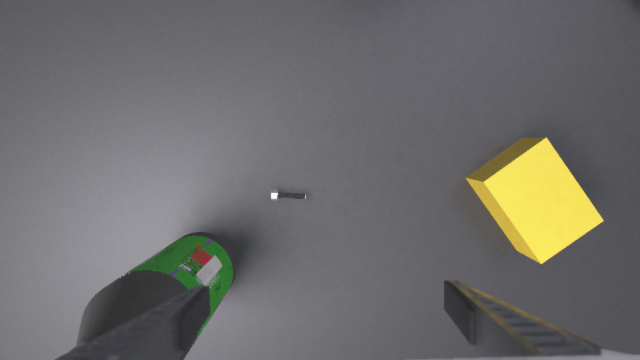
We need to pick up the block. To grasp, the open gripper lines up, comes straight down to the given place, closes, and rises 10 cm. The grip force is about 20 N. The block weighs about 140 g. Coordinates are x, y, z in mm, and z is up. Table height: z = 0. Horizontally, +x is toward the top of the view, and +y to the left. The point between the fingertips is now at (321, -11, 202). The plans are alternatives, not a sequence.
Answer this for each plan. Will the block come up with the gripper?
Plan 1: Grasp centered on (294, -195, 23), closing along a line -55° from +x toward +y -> No.
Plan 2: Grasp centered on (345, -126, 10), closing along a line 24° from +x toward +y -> No.
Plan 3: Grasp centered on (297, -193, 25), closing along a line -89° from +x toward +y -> No.
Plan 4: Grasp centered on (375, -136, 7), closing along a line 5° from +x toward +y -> No.
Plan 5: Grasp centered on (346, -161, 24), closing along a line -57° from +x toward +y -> Yes.
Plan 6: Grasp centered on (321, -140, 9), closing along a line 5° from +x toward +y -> No.
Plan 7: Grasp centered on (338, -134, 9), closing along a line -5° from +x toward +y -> No.
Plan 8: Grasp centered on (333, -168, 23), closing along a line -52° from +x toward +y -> Yes.
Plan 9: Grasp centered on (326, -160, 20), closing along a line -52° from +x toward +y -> Yes.
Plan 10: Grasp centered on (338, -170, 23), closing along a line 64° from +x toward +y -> No.
